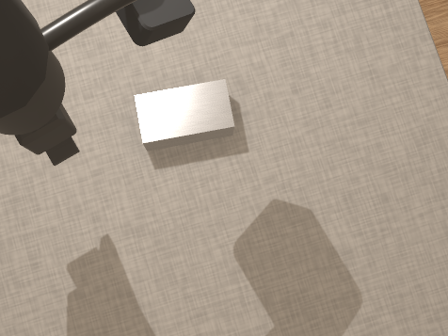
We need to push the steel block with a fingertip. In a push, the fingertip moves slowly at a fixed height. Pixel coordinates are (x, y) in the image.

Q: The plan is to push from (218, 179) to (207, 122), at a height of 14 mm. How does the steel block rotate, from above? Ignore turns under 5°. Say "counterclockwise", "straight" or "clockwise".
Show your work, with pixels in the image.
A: In the image, it goes mostly up.
The center of mass is at (185, 116).
The push's line passes right of the center of mass.
Pushing up, right of the center of mass, turns it counterclockwise.
Answer: counterclockwise
